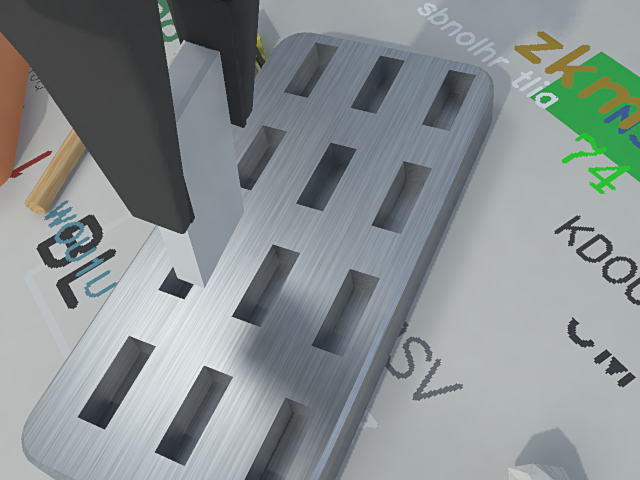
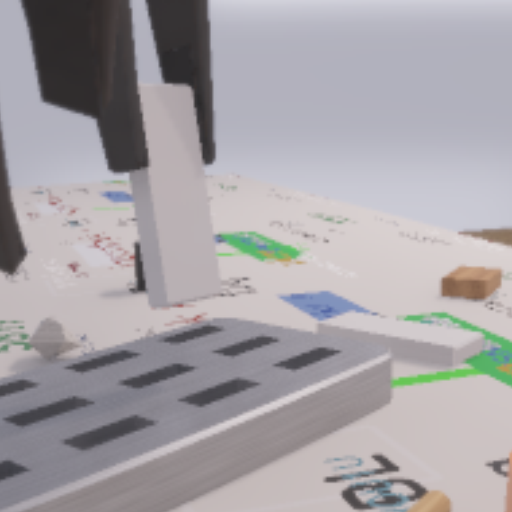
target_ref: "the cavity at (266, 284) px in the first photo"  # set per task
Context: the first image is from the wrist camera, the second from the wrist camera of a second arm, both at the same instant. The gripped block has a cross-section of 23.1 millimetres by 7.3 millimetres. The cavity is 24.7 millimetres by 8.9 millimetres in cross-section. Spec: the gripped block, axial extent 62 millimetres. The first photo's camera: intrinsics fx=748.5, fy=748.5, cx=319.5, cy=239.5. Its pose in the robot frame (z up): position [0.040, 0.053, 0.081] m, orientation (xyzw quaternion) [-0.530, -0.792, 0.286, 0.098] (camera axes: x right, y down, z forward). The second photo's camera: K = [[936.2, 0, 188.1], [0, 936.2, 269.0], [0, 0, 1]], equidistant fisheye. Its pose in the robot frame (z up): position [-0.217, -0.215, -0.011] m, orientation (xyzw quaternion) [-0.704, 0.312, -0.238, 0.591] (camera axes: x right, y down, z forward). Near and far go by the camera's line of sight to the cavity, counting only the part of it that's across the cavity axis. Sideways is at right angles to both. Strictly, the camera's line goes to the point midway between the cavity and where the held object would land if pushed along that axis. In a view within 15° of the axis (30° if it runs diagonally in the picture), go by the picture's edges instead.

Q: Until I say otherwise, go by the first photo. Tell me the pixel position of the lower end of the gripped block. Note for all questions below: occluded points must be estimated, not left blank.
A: (212, 245)
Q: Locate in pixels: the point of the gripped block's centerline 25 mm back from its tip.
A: (199, 194)
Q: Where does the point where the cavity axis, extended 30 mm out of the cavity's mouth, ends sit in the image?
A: (240, 221)
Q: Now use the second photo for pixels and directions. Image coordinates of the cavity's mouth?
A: (158, 375)
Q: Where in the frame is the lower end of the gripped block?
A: (187, 302)
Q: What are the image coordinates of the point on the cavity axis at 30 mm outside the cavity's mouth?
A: (153, 273)
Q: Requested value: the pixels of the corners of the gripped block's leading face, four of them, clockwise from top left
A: (154, 308), (204, 297), (218, 296), (168, 307)
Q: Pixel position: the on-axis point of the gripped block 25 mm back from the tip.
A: (173, 214)
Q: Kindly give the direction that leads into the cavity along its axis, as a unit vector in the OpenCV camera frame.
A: [0.03, 0.98, 0.19]
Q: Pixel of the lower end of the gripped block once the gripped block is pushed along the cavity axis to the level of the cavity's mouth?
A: (189, 376)
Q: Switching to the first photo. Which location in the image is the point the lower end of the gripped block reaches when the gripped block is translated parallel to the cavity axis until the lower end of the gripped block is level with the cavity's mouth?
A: (233, 289)
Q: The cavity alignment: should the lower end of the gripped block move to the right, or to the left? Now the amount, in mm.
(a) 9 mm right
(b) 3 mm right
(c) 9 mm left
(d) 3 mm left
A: a
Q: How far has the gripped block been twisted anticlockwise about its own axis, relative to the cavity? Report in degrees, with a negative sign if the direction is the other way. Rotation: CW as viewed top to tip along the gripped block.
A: 2.9
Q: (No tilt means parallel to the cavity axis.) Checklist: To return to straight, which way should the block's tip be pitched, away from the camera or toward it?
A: The tip should be pitched 10.0° toward the camera.
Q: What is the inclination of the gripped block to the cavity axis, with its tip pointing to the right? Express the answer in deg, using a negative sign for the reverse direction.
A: -5.8
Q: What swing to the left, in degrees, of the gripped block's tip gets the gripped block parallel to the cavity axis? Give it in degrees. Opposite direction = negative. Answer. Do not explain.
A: -5.8
